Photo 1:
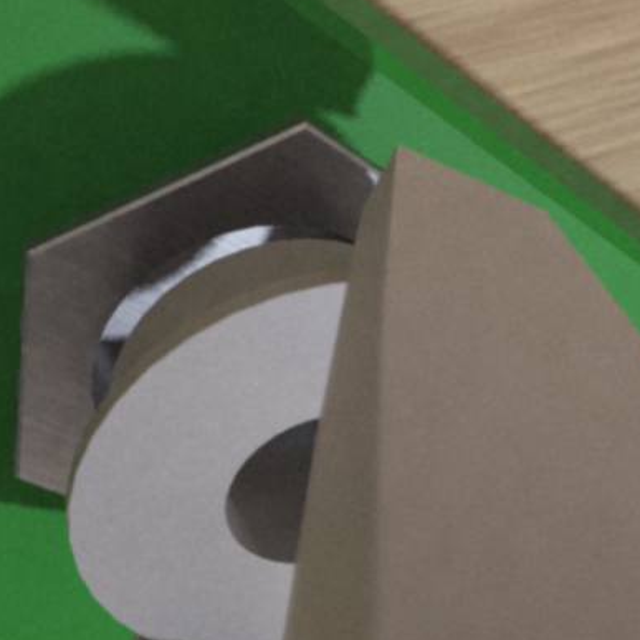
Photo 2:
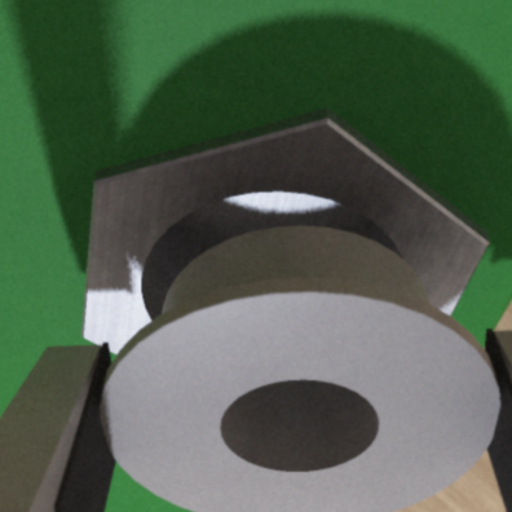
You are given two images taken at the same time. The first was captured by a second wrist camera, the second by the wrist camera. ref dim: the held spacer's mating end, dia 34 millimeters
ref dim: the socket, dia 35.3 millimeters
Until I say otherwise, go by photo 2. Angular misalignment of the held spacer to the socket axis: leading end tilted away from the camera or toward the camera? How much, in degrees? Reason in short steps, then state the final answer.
Leading end at (296, 324)
10 mm back along its center line: (298, 387)
If it were straight, that would be at (297, 387)
The difference has a component of 0.2 px toward the camera
At about 5.07 px/mm, that's 0.2 / 5.07 = 0.0 mm
Its rear end leans asin(0.0 / 10) = 0° that way
So: 0 degrees

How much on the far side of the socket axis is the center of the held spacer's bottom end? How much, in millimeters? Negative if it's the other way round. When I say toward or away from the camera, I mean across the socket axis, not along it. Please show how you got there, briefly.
Photo 2: leading end at (296, 324), socket at (274, 294)
Photo 1: leading end at (277, 383), socket at (257, 368)
Let g be the gap along the axis, d the offset away from photo 2's camera, and s the offset to the right in photo 2
s ≈ 2.7 mm
In photo 2 it looks 3.9 mm out along the axis: 0.73 g + 0.68 d - 0.01 s = 3.9
In photo 1 it looks 1.3 mm across the axis (right is positive): 0.73 d + 0.69 s = 1.3
Solving: g = 6.1 mm, d = -0.8 mm
So: -0.8

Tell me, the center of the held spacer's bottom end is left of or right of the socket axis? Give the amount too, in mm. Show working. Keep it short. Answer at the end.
Leading end at (296, 324), socket at (274, 294)
Gap along the axis ≈ 6.2 mm
Pushed straight in, it lands at (295, 289)
Its miss has a component of 20.6 px right
Scale that way ≈ 7.57 px/mm
Offset = 20.6 / 7.57 = 2.7 mm
So: Right, 2.7 mm

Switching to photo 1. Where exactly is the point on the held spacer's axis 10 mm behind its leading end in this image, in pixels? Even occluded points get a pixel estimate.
(305, 448)

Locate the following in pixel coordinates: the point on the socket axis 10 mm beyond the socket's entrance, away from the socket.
(282, 429)

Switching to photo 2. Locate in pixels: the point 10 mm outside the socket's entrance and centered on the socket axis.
(274, 352)

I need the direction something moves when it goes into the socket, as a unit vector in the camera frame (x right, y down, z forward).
[0.00, -0.75, 0.66]

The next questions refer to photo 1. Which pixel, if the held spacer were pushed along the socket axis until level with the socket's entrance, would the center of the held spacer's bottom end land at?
(262, 346)
